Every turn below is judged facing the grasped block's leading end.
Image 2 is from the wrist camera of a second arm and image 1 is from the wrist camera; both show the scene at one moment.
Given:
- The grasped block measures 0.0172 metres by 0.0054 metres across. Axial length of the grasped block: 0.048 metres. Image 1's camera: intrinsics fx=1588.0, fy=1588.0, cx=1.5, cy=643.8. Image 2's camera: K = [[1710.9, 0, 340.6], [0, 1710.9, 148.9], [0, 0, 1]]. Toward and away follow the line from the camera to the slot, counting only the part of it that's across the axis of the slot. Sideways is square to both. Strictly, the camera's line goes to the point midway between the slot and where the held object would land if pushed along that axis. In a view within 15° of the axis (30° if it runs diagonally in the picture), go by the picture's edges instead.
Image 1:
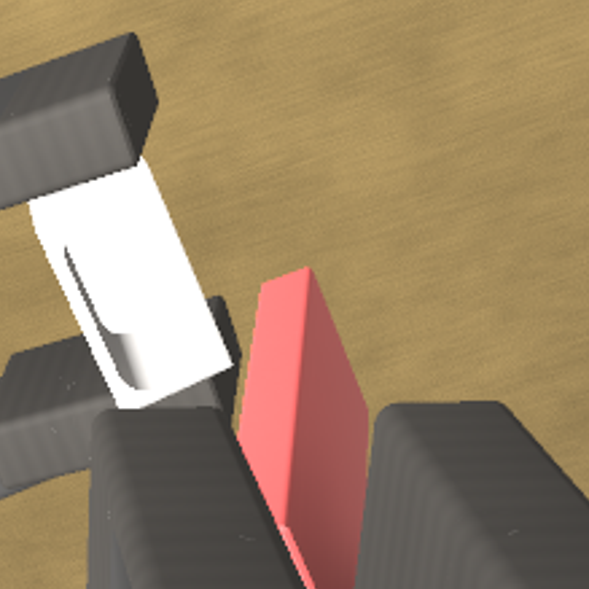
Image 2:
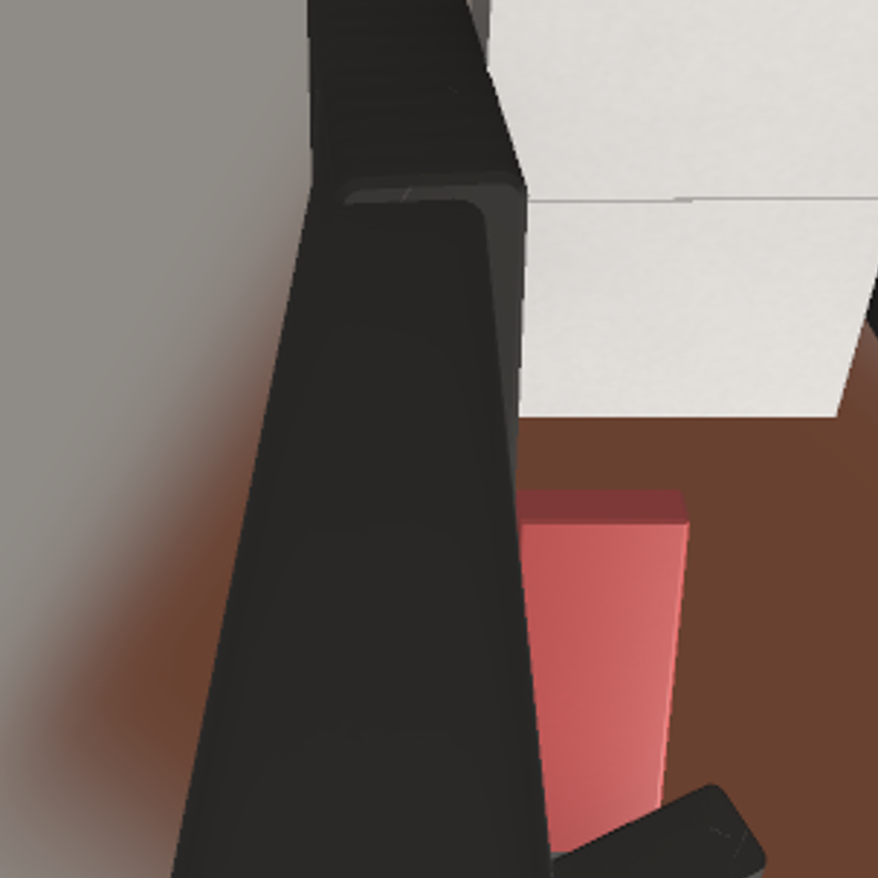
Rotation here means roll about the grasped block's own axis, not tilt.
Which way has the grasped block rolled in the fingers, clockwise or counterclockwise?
clockwise
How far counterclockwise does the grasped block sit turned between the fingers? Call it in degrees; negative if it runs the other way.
-27
